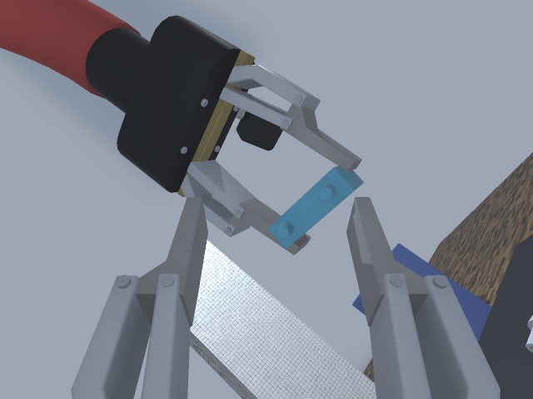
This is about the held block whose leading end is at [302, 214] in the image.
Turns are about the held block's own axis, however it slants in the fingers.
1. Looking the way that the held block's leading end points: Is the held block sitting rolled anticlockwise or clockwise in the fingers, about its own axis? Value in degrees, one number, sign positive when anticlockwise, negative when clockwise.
+15
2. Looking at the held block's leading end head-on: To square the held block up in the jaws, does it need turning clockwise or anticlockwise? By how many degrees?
15° anticlockwise
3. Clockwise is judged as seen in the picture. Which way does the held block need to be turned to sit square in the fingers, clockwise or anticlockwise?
anticlockwise
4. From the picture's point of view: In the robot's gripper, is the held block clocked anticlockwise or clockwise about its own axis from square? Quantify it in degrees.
15° clockwise
